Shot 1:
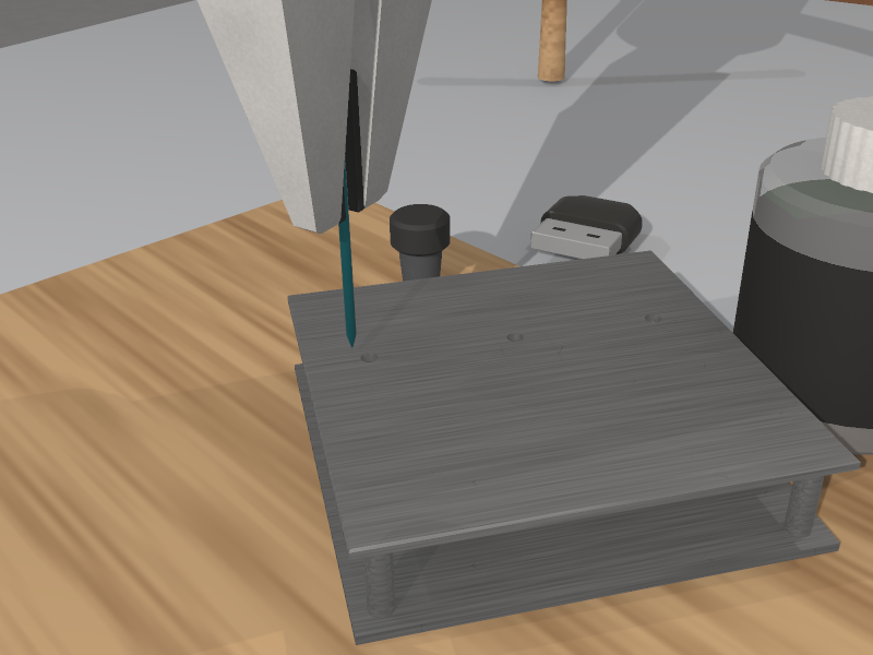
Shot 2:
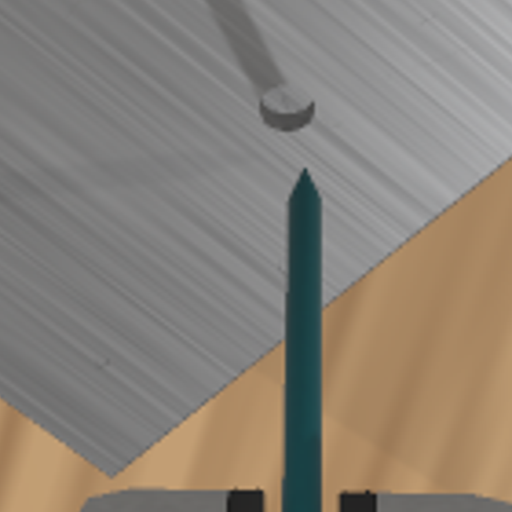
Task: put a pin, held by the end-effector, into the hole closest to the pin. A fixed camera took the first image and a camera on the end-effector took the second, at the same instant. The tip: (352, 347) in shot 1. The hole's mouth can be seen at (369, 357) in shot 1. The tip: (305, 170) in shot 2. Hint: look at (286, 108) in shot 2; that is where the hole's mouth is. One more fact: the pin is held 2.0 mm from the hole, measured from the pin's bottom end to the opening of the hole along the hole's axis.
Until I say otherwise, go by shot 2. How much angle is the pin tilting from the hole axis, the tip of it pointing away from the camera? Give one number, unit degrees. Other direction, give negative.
0
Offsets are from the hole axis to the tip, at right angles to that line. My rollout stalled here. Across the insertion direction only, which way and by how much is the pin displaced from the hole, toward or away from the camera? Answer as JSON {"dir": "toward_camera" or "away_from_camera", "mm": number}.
{"dir": "away_from_camera", "mm": 3}
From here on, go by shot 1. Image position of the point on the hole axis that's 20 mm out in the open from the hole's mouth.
(364, 271)
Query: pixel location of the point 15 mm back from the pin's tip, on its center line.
(347, 283)
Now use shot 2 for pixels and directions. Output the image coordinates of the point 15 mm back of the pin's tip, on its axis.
(303, 328)
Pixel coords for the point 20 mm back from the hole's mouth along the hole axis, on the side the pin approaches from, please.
(282, 316)
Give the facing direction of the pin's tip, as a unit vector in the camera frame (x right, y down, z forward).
[0.02, -0.43, 0.90]
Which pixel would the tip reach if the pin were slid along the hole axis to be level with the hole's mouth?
(305, 151)
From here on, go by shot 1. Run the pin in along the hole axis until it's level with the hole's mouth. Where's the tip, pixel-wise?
(352, 355)
